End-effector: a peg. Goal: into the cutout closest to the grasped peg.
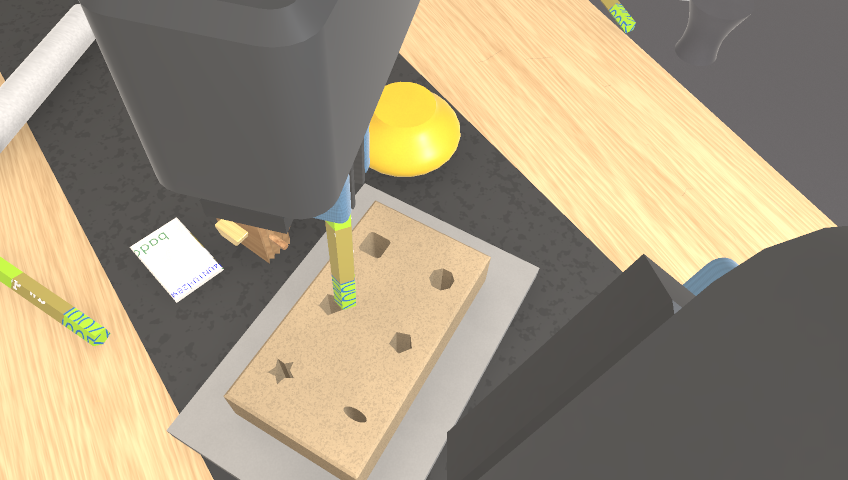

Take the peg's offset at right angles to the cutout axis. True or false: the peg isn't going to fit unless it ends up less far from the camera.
False
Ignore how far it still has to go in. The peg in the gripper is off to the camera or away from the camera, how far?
To the camera, 5.0 mm.
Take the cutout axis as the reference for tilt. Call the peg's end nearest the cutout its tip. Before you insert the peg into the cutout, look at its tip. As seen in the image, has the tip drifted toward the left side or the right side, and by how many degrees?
The left side, 2 degrees
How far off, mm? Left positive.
-6.4 mm
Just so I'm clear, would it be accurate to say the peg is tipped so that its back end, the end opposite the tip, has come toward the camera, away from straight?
No
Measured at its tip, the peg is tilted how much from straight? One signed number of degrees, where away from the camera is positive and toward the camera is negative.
-2°
